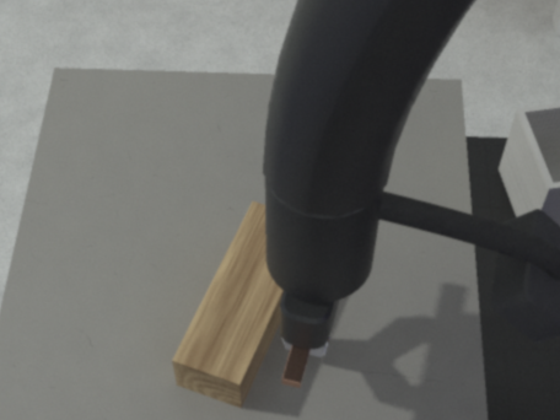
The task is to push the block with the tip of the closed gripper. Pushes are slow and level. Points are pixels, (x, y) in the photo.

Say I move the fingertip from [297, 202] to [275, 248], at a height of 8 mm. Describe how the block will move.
It slides along with almost no turn.
